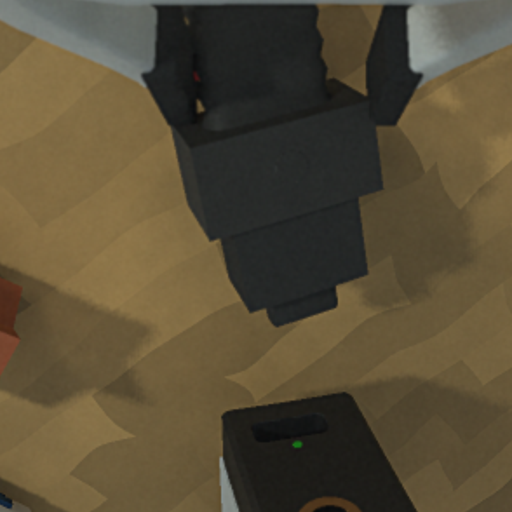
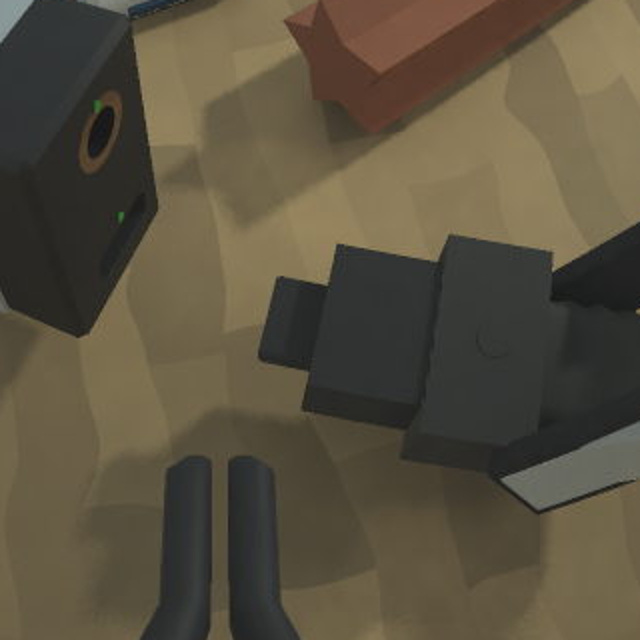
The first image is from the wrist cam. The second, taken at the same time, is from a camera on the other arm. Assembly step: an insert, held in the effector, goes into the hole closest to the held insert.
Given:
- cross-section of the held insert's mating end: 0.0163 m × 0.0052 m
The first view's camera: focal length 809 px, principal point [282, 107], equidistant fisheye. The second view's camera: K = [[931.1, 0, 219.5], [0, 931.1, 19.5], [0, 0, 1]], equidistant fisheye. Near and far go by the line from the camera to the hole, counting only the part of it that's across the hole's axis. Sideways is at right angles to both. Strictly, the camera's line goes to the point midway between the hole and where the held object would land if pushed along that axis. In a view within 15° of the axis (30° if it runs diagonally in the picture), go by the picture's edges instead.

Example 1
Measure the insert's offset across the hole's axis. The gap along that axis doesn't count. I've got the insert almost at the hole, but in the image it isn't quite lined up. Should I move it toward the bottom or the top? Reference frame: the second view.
top
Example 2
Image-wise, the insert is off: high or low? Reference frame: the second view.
Low
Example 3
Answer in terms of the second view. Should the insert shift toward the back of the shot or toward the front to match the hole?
Toward the front
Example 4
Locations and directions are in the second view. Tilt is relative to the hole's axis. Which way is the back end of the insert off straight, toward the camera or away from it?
Away from the camera, by 6°.
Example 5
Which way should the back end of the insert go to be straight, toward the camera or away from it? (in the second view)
Toward the camera, by 6°.
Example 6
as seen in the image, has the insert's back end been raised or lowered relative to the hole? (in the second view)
it's been raised.
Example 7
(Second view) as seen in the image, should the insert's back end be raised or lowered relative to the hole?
it should be lowered.
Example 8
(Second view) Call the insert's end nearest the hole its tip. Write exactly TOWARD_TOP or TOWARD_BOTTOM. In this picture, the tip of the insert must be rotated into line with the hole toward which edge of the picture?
TOWARD_TOP
